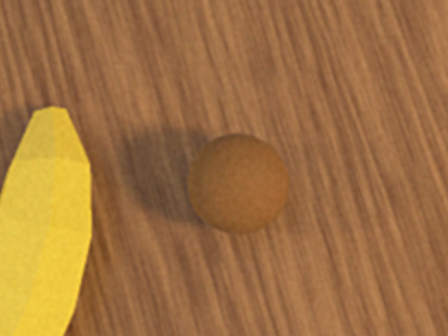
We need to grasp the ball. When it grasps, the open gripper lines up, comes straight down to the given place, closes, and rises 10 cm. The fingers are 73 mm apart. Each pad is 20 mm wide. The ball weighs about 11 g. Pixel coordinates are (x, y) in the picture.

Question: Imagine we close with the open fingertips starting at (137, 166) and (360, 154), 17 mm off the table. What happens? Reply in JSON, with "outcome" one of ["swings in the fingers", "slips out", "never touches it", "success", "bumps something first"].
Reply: {"outcome": "success"}
